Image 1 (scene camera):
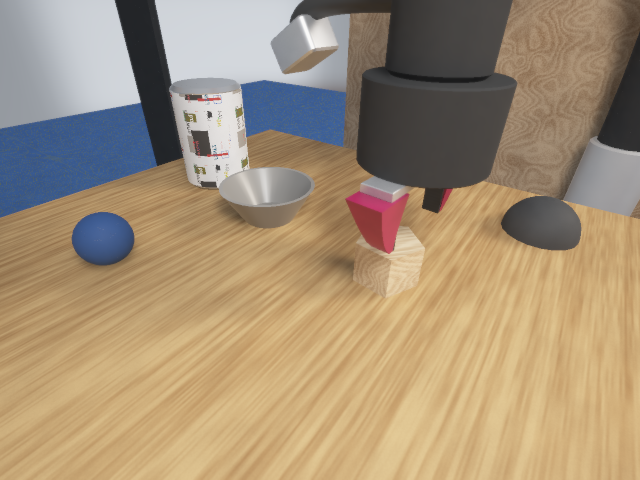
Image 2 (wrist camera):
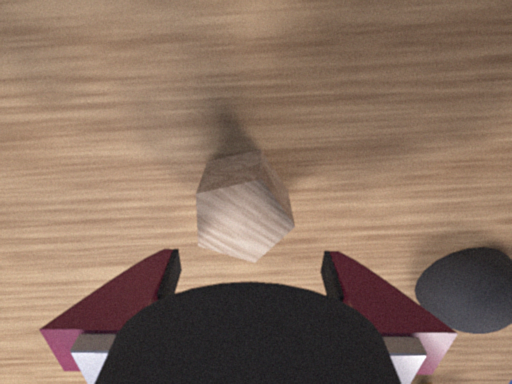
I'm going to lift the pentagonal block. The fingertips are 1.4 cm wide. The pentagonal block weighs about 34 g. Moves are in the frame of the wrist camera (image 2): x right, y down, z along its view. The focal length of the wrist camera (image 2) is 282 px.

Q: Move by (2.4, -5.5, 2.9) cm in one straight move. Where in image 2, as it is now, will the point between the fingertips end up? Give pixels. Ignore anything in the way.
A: (294, 149)

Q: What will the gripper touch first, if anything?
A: The pentagonal block
